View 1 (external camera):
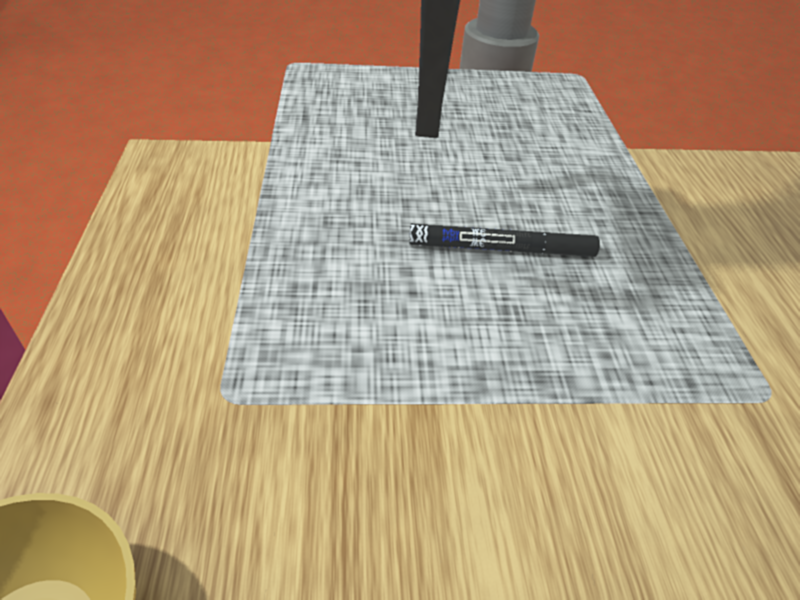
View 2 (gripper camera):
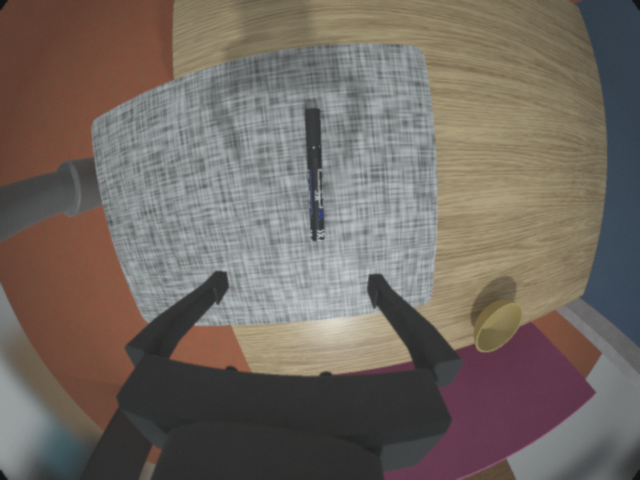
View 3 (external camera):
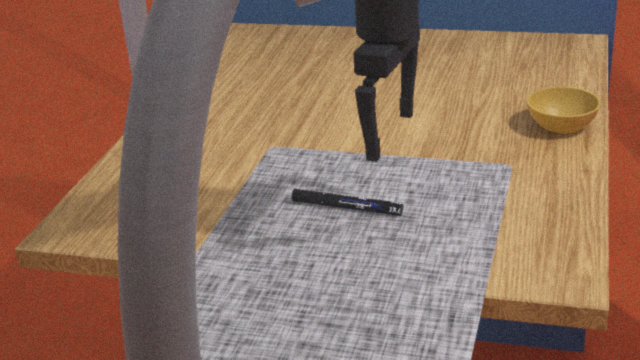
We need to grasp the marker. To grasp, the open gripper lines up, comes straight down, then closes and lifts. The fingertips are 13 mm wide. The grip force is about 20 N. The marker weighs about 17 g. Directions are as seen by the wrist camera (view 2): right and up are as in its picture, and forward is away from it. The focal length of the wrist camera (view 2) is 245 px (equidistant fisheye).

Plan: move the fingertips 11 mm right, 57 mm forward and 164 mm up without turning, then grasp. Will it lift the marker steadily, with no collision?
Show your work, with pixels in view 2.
Open fingertips: (266, 109) and (363, 111)
Their height above the table: 6 mm
Way in: clear.
The fingers overlap it by 11 mm from their tips.
Width at the pads: 15 mm
Once gripped, the pads press on it head-on.
Weight: about 17 g
Center of mass: (315, 175), 68 mm horizontally from the middle of where it's gripped
The pads can hold that.
Answer: Yes.
